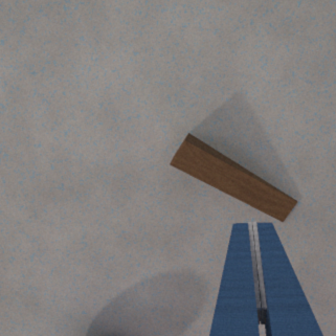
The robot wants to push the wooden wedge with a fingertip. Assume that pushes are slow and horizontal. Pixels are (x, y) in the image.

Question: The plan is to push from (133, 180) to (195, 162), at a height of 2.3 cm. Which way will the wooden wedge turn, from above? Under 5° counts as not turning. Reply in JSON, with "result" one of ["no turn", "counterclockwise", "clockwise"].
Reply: {"result": "clockwise"}
